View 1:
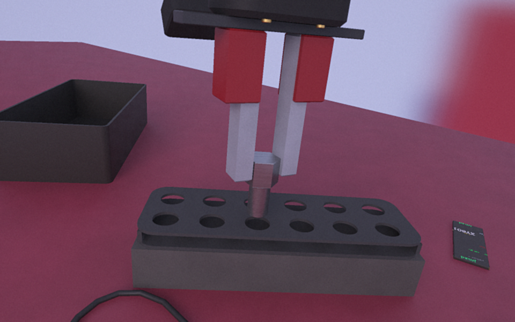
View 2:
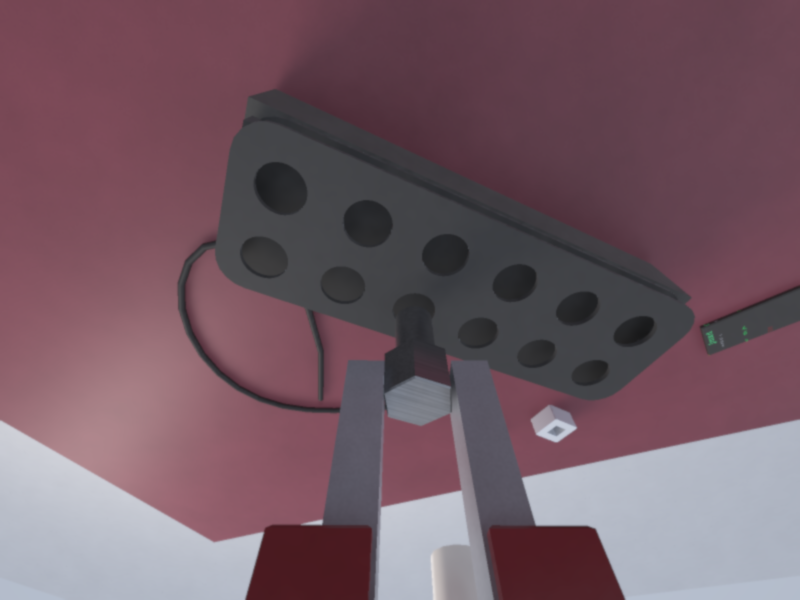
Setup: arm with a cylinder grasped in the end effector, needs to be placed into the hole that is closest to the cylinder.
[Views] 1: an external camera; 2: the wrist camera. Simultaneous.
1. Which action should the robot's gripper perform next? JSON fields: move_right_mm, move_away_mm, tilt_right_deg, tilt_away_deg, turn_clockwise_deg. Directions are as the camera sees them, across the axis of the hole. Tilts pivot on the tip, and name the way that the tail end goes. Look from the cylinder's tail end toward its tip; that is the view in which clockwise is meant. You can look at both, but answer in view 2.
{"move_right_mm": 0.4, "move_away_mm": 1.2, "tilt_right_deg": 0, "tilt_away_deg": 0, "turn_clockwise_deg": 0}
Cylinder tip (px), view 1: (257, 214)
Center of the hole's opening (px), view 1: (257, 223)
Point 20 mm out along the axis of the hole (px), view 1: (260, 198)
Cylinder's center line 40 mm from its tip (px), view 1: (262, 162)
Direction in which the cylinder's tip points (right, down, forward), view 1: [-0.09, 0.92, 0.37]
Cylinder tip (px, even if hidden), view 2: (413, 317)
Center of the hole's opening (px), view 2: (413, 310)
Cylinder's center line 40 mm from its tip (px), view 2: (417, 393)
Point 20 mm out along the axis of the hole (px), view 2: (415, 341)
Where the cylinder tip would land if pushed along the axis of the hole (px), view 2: (412, 308)
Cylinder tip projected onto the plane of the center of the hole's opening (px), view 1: (256, 222)

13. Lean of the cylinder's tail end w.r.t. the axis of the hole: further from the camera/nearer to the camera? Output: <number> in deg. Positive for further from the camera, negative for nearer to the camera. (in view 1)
-0.1
